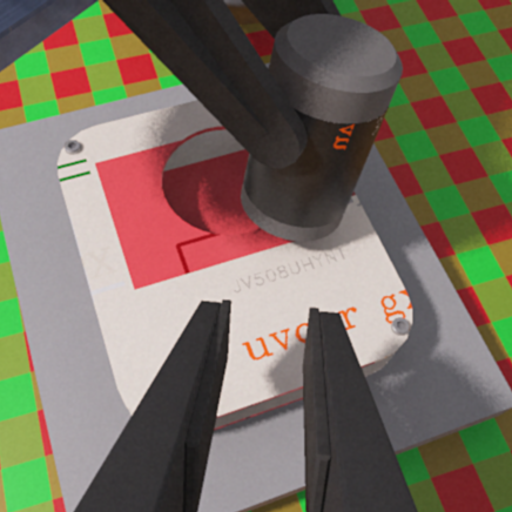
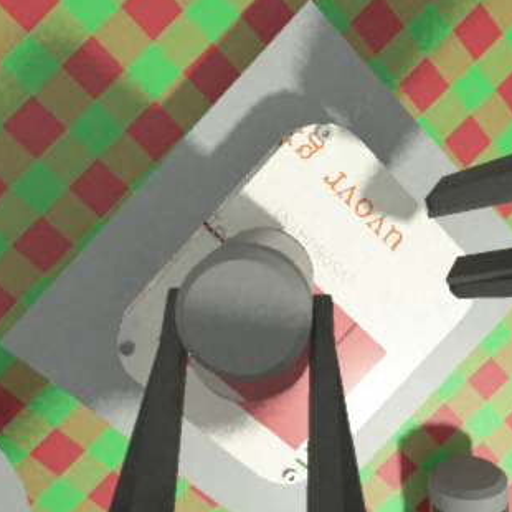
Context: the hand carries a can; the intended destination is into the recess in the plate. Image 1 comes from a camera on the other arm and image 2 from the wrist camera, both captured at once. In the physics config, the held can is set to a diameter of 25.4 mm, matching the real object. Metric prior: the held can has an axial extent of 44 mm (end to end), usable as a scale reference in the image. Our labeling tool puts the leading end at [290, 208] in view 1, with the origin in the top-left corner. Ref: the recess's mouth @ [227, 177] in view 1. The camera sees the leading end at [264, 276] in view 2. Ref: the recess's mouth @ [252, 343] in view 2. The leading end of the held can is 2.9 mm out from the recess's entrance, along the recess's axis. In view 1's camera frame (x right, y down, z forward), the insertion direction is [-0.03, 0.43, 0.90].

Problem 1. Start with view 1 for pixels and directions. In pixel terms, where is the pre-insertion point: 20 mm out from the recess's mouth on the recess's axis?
[228, 126]

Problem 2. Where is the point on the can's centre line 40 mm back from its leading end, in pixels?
[335, 63]

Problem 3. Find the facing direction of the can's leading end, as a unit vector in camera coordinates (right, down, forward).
[-0.16, 0.62, 0.77]

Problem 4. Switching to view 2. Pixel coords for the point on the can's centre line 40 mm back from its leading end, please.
[244, 313]

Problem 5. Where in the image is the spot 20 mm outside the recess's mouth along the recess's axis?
[265, 369]

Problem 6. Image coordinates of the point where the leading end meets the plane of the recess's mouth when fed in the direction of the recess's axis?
[262, 274]

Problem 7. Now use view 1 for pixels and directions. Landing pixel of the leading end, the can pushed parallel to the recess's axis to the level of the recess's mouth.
[289, 214]

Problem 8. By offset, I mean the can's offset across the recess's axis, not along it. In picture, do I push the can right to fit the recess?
No

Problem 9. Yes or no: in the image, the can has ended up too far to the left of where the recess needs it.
No

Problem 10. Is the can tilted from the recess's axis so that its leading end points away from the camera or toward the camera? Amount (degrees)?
toward, 13.8°

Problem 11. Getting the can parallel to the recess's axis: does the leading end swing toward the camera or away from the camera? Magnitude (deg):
away, 13.8°

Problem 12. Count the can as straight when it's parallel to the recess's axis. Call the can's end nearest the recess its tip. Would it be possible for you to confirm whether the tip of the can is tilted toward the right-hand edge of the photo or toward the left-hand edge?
It is tilted toward the left-hand edge.

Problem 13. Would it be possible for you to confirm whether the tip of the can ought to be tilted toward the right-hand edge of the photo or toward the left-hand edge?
It ought to be tilted toward the right-hand edge.

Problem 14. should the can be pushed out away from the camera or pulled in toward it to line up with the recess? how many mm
pushed out away from the camera, 9.2 mm

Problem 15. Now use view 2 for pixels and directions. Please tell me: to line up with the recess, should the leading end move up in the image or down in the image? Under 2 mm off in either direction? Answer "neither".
down

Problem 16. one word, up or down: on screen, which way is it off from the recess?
up
